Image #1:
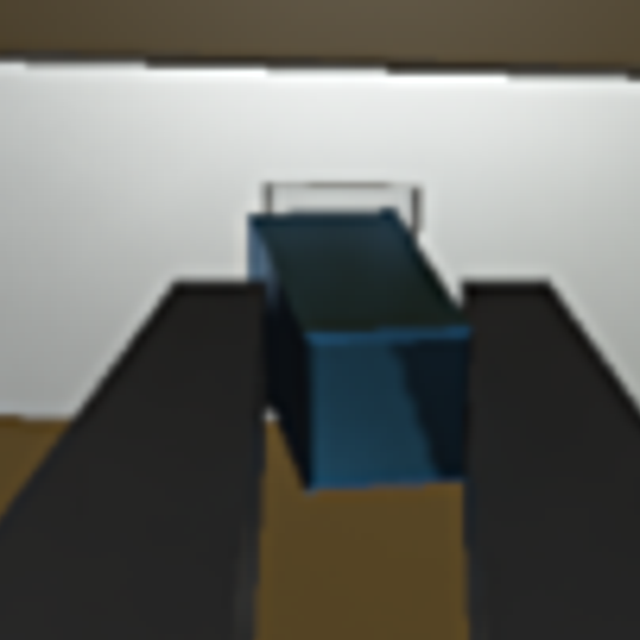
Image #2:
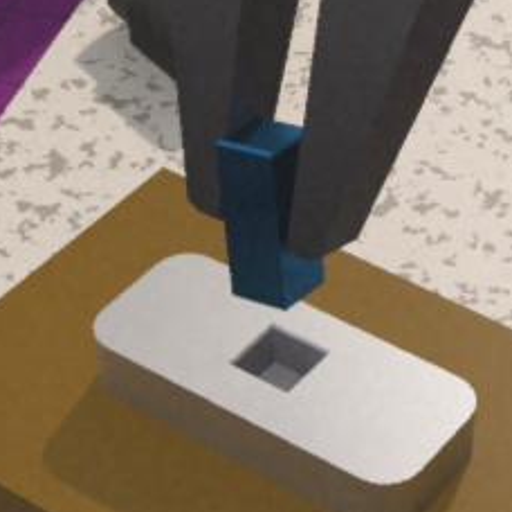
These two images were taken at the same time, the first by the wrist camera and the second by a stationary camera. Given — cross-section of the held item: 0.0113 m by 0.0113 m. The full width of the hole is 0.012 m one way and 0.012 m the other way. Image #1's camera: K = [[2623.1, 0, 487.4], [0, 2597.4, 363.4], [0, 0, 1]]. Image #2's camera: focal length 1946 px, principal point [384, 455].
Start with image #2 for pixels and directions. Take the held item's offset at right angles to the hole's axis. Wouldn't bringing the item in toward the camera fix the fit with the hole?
No

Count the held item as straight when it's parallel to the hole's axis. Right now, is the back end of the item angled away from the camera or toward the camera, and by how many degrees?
Away from the camera, 13 degrees

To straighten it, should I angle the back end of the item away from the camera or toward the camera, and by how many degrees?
Toward the camera, 13 degrees

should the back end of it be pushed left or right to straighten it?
right

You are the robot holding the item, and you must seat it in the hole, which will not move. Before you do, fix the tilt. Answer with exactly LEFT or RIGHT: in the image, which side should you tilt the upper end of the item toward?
RIGHT

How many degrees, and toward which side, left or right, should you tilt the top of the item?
3 degrees, right
